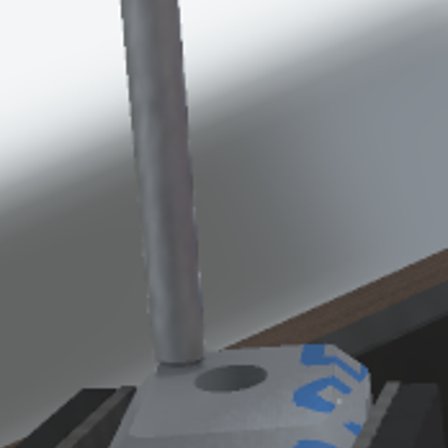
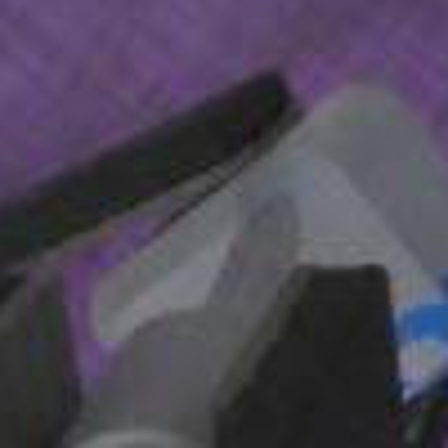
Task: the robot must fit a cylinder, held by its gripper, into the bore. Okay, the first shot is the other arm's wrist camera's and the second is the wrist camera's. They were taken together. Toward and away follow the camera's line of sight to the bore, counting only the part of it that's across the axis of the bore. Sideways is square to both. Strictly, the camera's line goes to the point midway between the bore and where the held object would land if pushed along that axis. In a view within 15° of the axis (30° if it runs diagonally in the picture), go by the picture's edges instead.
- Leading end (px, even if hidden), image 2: (272, 233)
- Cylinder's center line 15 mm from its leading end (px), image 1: (164, 173)
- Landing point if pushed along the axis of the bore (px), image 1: (181, 367)

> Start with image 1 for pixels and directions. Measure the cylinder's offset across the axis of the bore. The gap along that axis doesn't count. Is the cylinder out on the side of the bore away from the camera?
Yes

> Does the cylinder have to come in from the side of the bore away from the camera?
Yes
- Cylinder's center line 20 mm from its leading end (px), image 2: (238, 315)
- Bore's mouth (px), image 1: (231, 378)

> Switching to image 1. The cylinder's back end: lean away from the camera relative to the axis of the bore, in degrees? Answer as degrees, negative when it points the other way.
+6

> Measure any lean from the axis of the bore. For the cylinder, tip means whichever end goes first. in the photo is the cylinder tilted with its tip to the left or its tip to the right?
left

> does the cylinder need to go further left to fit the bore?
no

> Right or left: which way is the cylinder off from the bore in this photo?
It's off to the left.
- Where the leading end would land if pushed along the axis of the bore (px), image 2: (273, 232)
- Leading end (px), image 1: (180, 362)
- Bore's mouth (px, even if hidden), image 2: (279, 308)
